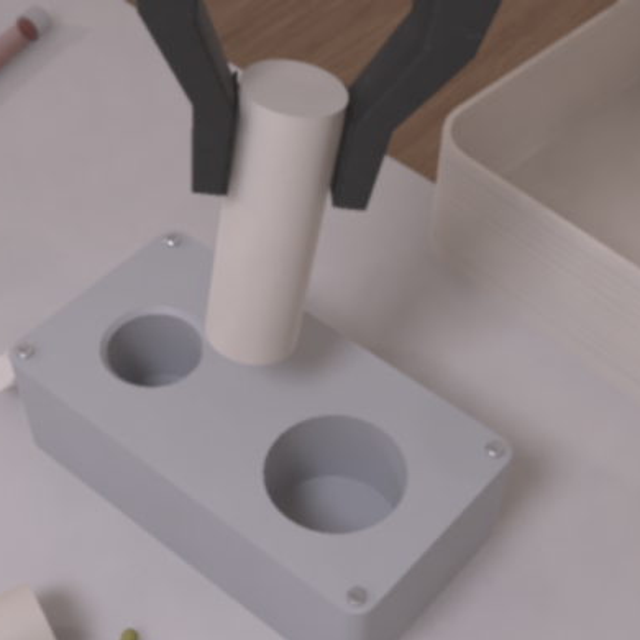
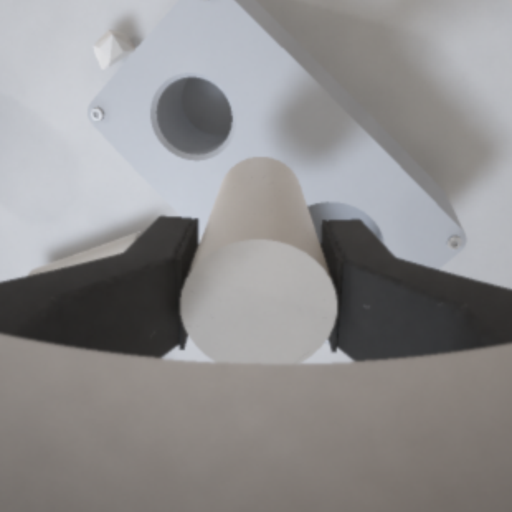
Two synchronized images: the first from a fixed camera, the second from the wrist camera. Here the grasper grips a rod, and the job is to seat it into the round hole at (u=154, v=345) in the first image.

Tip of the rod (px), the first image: (251, 333)
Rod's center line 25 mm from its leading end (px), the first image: (263, 265)
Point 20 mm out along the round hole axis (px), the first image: (148, 302)
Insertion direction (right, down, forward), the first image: [-0.03, 0.59, 0.81]
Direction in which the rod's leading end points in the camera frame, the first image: [-0.19, 0.69, 0.70]
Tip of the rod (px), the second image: (260, 197)
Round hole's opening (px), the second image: (192, 117)
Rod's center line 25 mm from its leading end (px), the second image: (260, 219)
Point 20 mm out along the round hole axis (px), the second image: (174, 130)
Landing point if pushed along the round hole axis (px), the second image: (272, 171)
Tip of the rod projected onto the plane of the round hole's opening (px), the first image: (253, 389)

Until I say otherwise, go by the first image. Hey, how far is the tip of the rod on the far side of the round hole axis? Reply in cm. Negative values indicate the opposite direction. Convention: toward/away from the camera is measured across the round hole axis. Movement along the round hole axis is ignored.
-2.12

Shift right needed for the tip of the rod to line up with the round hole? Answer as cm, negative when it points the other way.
-2.96

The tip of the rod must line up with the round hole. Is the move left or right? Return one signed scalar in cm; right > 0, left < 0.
-2.96

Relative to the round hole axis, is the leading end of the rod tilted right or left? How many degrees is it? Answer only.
Left, 10°

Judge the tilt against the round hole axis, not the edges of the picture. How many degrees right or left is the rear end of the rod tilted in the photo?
10° right.

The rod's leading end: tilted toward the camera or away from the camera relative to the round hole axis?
Toward

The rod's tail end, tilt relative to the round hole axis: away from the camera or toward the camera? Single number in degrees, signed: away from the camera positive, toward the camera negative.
7
